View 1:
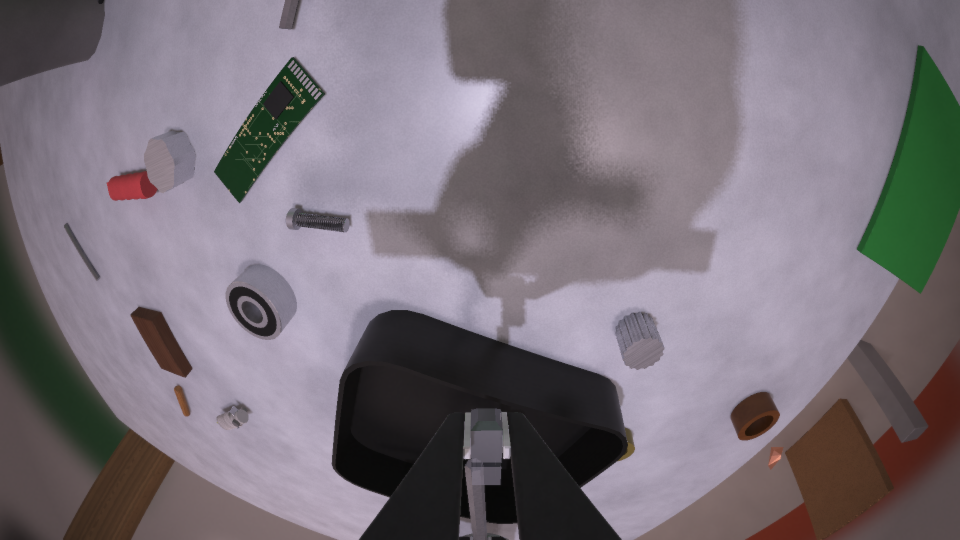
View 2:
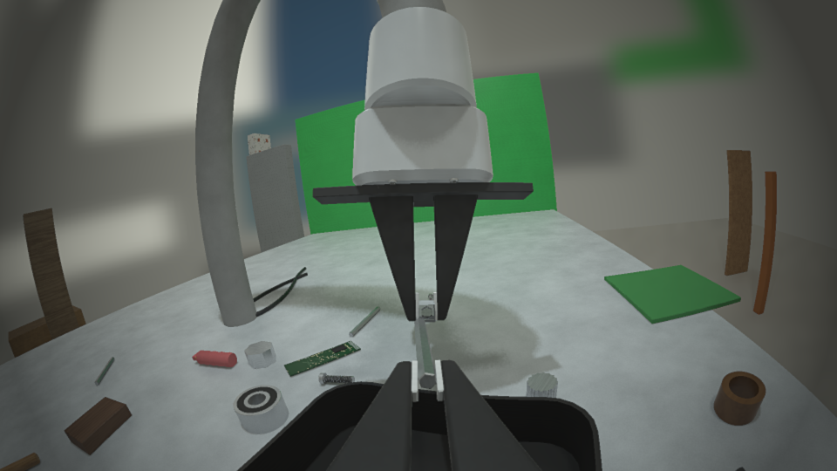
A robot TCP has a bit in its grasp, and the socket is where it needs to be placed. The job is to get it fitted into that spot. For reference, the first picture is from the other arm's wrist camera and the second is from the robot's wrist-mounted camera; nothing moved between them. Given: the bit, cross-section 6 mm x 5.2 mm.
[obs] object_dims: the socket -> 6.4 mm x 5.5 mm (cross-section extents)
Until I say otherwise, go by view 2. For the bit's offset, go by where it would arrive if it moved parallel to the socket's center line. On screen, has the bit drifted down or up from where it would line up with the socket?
Down
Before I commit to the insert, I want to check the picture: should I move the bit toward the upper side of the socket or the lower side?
Move it toward the upper side in the picture.
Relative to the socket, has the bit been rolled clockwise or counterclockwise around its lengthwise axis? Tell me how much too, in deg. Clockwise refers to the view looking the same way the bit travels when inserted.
17° counterclockwise
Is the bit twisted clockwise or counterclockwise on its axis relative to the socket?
counterclockwise
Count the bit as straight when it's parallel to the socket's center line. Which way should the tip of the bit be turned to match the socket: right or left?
Right
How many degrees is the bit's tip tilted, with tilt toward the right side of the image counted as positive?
-2°
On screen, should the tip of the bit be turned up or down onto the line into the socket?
down
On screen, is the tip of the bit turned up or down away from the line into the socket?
up
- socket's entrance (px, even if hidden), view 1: (486,474)
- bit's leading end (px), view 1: (473,464)
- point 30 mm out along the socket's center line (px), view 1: (485,526)
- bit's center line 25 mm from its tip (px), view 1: (477,504)
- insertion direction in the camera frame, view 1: [0.00, -0.96, -0.26]
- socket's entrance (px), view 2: (427,313)
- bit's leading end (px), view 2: (420,323)
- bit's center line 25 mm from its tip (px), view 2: (421,337)
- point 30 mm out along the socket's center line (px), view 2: (428,323)
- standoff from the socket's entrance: 0.4 mm
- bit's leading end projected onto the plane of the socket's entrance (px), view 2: (420,322)
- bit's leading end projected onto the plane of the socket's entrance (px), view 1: (473,463)
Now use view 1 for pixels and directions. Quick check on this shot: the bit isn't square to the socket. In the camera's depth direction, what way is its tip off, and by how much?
Toward the camera, 5°
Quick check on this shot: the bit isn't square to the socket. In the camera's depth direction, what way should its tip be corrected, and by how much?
Away from the camera, 5°
